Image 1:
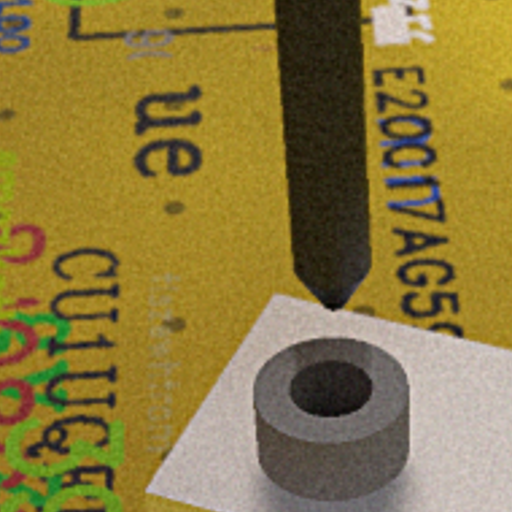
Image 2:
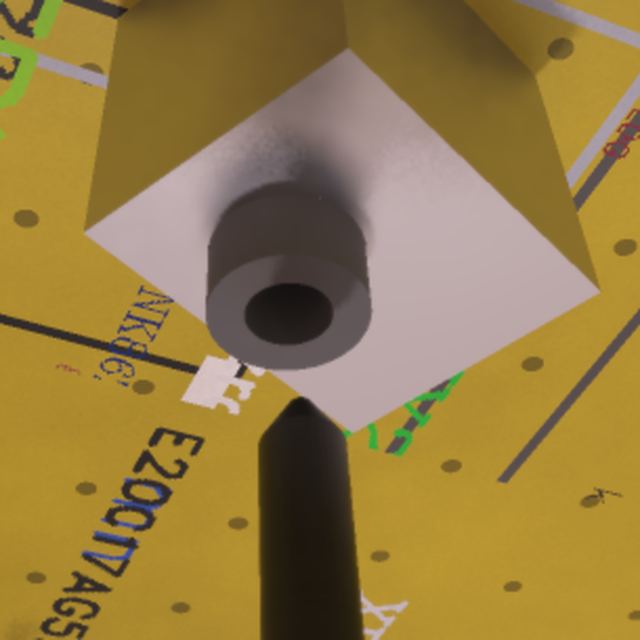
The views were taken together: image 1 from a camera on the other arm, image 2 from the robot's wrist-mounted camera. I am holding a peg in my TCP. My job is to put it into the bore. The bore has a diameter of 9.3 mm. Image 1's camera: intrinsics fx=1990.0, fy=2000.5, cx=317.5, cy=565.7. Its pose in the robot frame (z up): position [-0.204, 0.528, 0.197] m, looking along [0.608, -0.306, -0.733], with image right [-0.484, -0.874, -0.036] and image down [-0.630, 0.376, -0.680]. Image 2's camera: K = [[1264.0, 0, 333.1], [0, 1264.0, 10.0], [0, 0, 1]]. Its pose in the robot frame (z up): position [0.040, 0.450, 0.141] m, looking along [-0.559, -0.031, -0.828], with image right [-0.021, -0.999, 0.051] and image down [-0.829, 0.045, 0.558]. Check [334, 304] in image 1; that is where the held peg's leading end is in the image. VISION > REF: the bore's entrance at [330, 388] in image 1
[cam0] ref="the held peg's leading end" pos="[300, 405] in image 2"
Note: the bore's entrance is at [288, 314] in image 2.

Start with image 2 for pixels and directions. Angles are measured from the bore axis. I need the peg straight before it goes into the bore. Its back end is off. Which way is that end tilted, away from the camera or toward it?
Toward the camera.

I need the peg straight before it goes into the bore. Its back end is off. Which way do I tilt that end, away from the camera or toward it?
Away from the camera.
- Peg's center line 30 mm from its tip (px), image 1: [320, 48]
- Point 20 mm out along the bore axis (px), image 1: [324, 243]
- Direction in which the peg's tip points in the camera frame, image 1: [0.05, 0.72, 0.69]
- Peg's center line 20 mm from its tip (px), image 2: [310, 593]
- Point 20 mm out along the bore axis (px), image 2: [293, 482]
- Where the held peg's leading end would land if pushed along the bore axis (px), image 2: [297, 314]
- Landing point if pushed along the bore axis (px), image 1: [337, 385]
